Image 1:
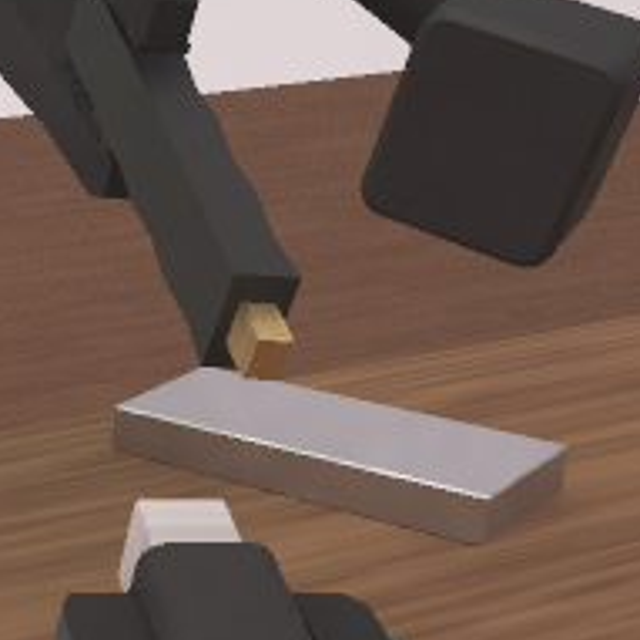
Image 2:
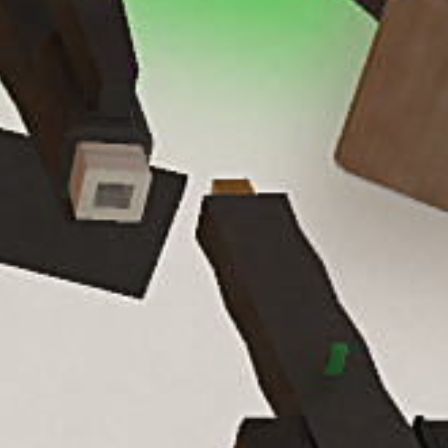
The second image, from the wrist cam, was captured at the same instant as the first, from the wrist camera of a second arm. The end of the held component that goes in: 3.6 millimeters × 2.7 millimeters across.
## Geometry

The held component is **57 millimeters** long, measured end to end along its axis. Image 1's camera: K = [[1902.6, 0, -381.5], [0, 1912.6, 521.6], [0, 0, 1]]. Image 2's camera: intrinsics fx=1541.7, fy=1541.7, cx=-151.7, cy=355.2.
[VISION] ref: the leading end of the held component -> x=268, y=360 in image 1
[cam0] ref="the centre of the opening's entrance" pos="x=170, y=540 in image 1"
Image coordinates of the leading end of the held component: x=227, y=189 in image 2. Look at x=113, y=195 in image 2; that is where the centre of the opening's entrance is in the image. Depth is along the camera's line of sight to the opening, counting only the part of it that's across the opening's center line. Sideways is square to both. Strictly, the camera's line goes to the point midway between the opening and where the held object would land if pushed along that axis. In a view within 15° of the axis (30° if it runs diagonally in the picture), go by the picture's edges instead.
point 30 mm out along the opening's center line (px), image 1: x=81, y=310
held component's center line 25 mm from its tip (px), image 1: x=183, y=180
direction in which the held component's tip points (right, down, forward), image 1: [0.02, 0.65, -0.76]
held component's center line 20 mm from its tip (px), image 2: x=285, y=309
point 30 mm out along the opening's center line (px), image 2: x=167, y=370
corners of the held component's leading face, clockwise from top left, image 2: x=212, y=178, x=247, y=177, x=242, y=200, x=207, y=201
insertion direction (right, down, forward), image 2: [-0.04, -0.63, 0.78]
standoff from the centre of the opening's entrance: 10 mm
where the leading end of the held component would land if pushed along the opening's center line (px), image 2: x=205, y=137
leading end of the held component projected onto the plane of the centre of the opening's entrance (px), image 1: x=311, y=444
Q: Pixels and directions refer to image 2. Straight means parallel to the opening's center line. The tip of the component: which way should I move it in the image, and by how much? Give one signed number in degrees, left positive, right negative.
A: -2°
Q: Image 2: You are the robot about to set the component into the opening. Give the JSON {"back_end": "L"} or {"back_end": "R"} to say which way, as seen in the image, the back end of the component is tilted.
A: {"back_end": "R"}
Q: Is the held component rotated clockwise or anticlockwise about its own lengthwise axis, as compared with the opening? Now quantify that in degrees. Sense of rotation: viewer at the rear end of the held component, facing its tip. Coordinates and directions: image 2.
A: 4° anticlockwise
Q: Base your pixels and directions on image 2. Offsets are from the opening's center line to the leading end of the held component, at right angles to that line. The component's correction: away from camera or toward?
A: Away from the camera.
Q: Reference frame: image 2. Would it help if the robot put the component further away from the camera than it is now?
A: Yes
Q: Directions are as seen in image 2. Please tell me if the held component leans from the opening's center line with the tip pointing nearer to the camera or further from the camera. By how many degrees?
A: 1° nearer
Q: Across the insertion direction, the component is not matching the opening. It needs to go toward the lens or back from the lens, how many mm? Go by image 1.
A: Back from the lens, 3 mm.
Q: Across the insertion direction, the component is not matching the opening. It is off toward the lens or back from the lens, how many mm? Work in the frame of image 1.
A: Toward the lens, 3 mm.
